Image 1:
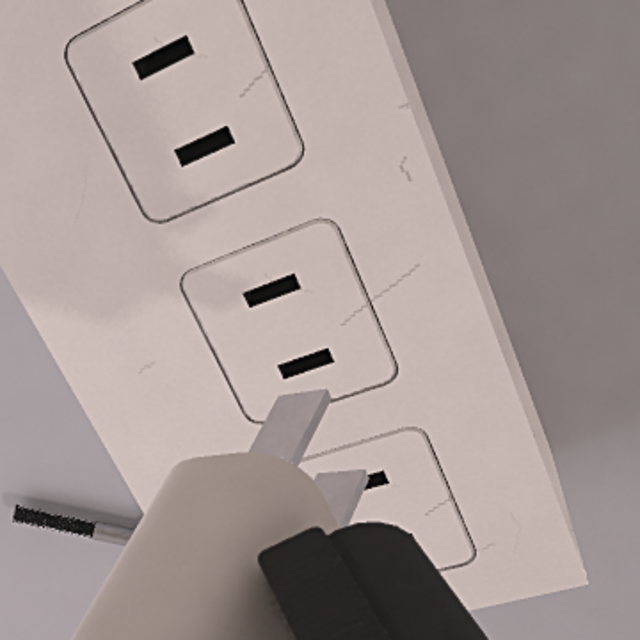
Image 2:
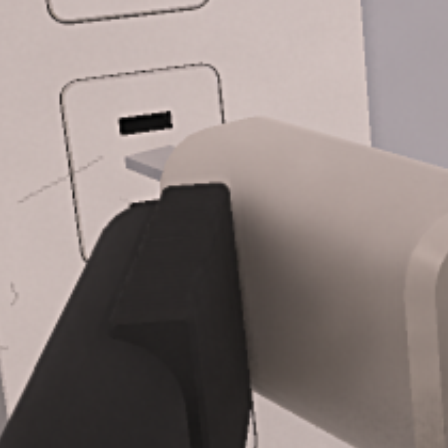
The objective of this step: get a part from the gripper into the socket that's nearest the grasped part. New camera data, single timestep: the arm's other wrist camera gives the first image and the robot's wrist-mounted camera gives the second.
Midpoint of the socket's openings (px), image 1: (288, 327)
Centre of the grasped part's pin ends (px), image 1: (325, 435)
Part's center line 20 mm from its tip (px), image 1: (270, 546)
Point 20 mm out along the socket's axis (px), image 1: (287, 404)
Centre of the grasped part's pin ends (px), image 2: (152, 204)
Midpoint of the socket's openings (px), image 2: (150, 166)
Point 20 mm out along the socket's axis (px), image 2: (177, 206)
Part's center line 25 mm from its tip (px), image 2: (263, 250)
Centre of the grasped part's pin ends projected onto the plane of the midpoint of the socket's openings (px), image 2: (121, 153)
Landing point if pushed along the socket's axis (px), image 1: (322, 333)
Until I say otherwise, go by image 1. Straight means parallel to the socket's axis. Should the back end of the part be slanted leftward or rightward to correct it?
It should be slanted rightward.
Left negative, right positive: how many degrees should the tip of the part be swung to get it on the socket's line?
-17.9°
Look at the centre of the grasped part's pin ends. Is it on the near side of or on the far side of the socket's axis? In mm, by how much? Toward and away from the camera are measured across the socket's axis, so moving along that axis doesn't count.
1.1 mm to the far side
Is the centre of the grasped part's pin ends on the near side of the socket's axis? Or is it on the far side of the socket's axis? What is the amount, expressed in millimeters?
1.1 mm to the far side
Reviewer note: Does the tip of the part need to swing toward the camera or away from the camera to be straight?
The tip needs to swing 7.3° away from the camera.
